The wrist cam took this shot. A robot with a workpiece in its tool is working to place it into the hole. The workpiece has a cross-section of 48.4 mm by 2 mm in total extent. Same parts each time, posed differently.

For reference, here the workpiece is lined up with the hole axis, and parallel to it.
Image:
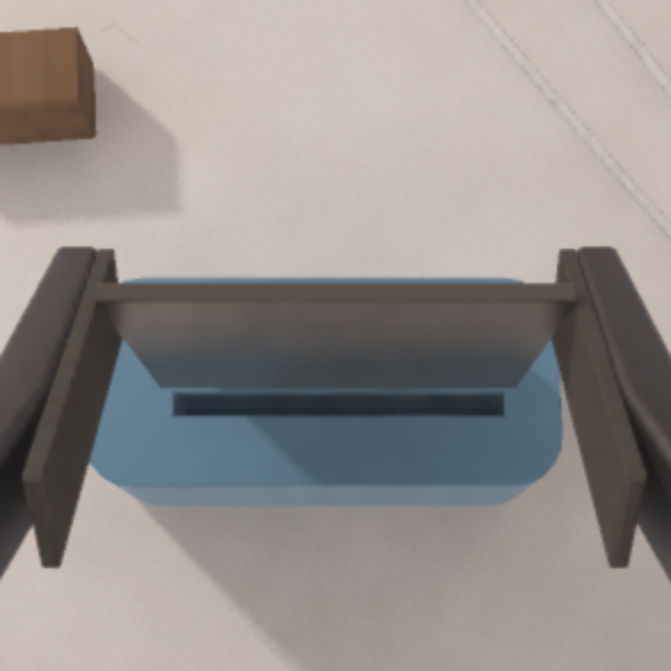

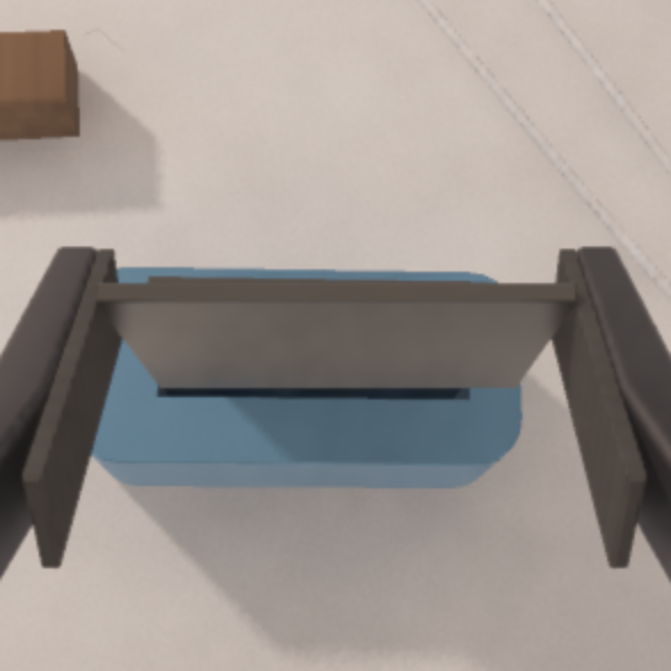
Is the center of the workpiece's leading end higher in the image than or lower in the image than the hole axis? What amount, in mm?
5.2 mm lower
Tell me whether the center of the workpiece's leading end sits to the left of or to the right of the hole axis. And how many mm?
2.5 mm right
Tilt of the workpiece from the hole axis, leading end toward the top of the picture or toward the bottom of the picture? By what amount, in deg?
1 degree up
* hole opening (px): (314, 387)
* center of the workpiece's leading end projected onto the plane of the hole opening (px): (330, 419)

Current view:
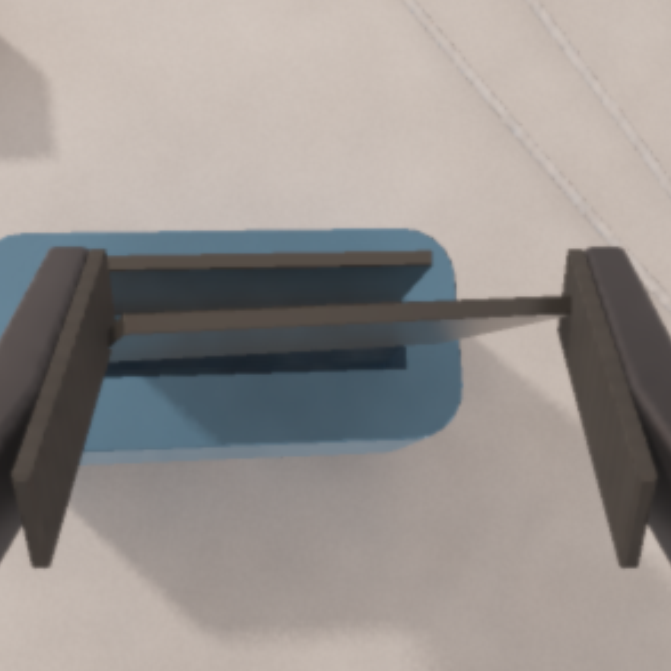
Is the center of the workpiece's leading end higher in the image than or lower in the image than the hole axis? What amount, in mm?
0.4 mm higher
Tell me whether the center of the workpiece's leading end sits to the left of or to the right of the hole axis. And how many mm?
4.0 mm right
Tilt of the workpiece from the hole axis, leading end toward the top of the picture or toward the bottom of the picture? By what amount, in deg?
5 degrees up
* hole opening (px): (238, 361)
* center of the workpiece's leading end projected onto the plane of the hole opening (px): (266, 359)

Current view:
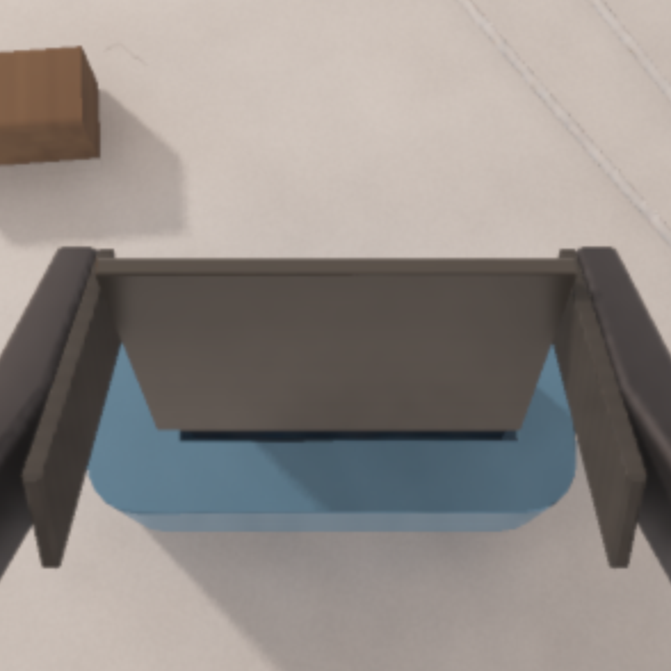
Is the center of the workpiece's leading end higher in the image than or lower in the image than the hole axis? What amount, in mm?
2.2 mm lower
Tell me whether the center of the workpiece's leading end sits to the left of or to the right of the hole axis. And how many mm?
1.4 mm left
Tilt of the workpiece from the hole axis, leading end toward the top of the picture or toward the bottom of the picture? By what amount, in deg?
11 degrees down
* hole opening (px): (348, 429)
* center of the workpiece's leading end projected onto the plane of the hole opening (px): (339, 443)

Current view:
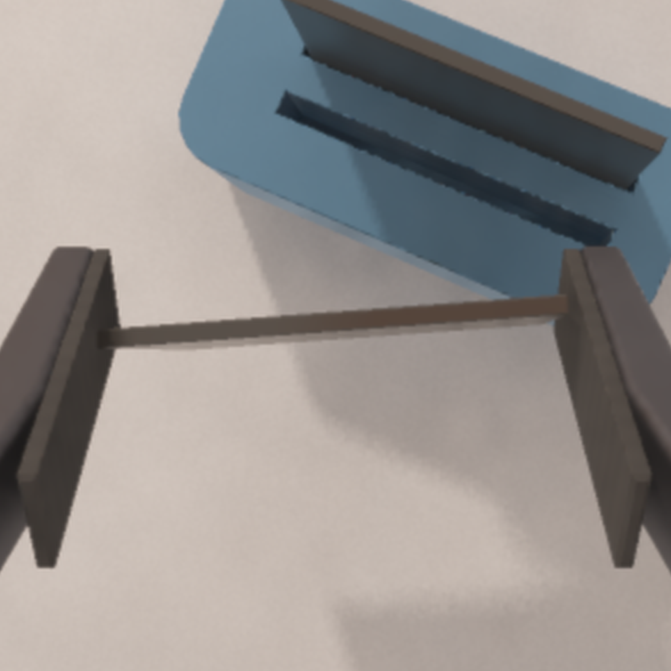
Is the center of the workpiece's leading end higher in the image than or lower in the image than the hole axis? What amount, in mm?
22.2 mm lower
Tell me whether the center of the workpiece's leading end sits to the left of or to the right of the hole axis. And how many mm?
10.8 mm left
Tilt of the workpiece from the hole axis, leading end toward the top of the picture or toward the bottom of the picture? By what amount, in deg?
0 degrees
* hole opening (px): (442, 170)
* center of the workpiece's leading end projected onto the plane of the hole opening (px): (365, 330)

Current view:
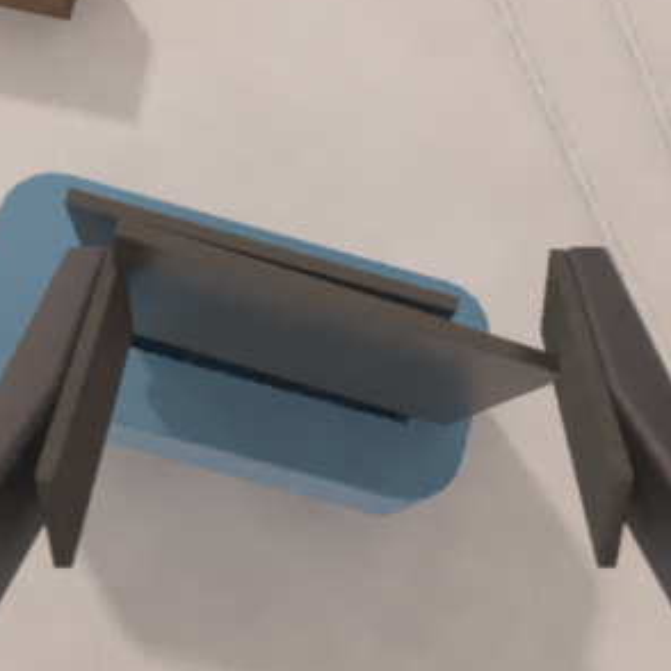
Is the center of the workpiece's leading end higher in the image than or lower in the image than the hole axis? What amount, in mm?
1.4 mm lower
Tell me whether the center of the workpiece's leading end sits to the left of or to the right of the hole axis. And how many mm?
5.7 mm right
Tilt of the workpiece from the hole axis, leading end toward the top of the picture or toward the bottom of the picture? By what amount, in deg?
1 degree up
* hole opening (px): (239, 364)
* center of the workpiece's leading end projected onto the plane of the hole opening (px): (279, 374)

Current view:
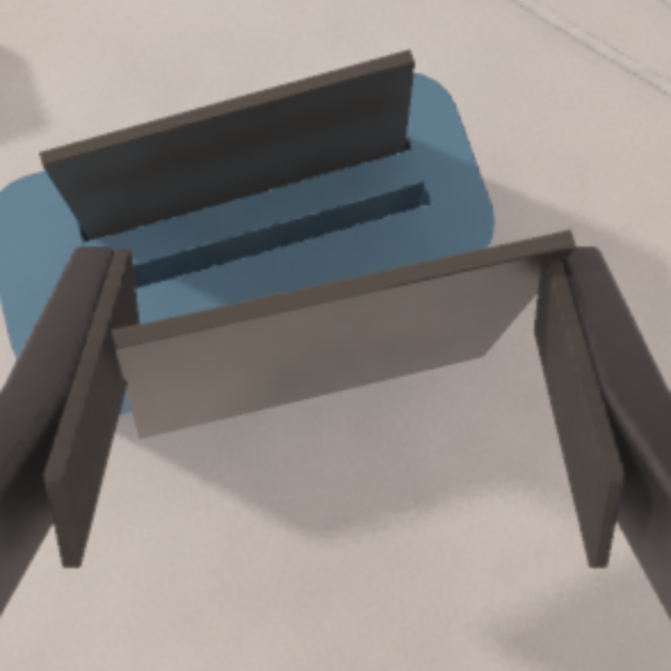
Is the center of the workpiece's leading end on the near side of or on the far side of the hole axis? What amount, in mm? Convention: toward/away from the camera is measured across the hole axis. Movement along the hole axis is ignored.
24.2 mm to the near side
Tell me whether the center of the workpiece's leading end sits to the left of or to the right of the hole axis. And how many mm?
3.2 mm right
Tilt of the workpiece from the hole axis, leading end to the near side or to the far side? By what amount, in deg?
1 degree to the near side
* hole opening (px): (263, 239)
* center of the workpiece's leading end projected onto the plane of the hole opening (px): (314, 396)

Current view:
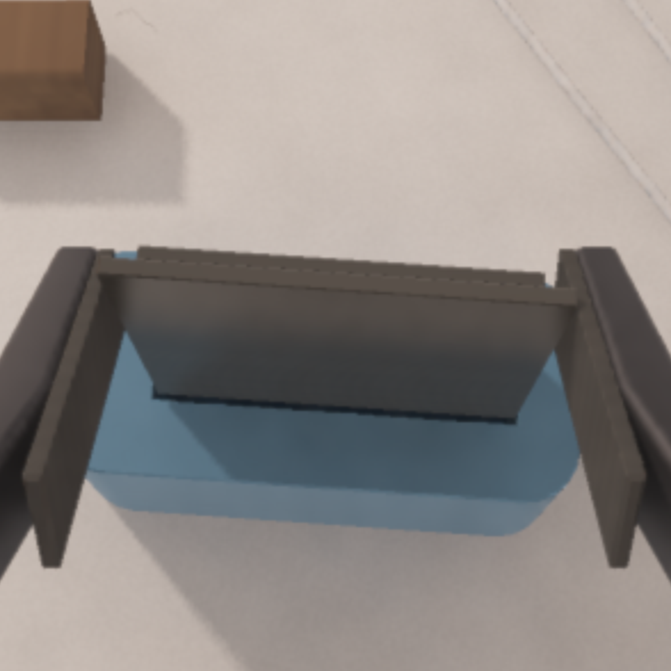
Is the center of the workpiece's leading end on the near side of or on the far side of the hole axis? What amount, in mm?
0.3 mm to the near side
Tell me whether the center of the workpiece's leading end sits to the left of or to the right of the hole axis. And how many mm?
0.2 mm right
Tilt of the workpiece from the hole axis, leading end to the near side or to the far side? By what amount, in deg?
0 degrees
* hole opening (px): (335, 399)
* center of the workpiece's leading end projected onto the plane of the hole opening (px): (336, 401)
